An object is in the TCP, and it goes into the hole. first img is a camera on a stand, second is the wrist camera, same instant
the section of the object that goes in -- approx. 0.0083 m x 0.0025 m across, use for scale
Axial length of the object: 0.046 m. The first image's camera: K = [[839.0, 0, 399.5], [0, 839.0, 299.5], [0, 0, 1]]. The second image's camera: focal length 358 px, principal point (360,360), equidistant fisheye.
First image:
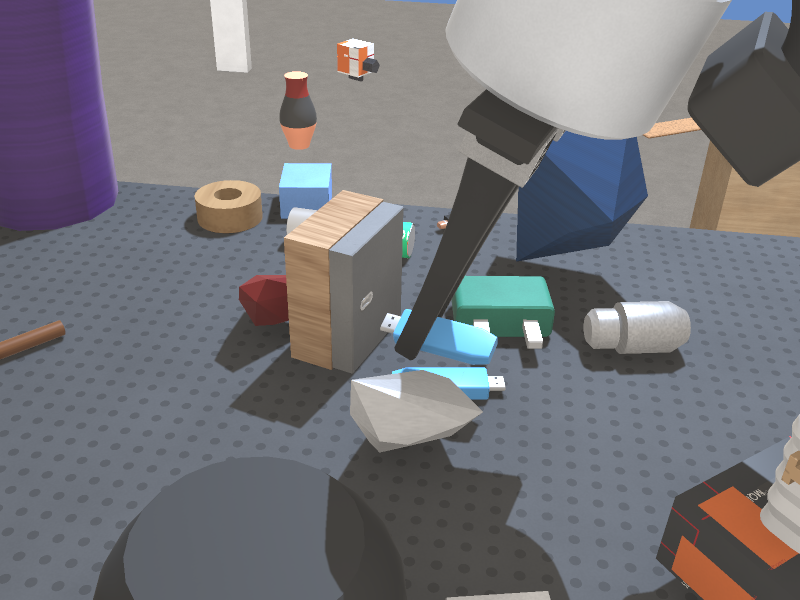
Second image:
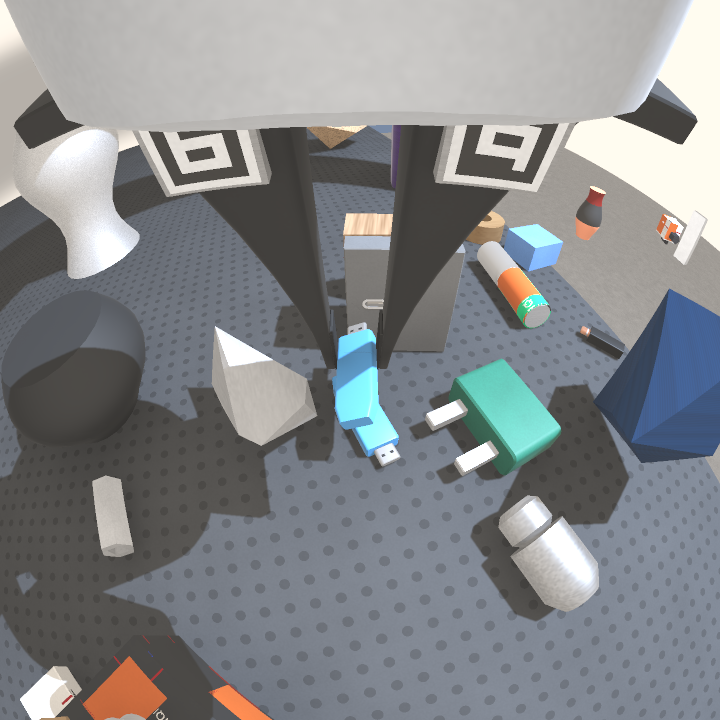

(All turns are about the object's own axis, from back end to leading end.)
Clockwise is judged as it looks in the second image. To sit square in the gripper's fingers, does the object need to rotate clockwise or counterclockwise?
Clockwise
